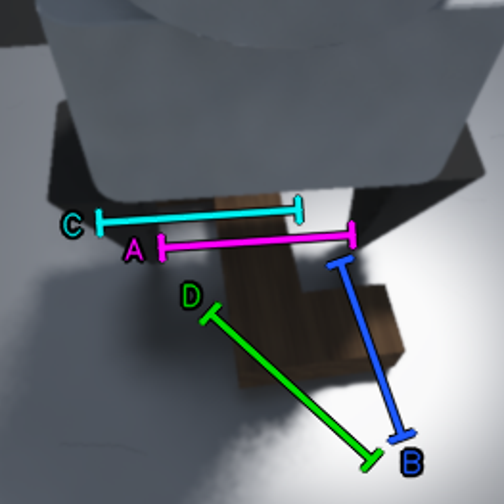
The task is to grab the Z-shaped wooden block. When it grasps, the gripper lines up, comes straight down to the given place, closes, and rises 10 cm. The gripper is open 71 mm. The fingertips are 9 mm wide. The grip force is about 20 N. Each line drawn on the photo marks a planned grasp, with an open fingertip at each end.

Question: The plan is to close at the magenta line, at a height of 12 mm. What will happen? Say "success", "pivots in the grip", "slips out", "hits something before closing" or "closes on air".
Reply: success
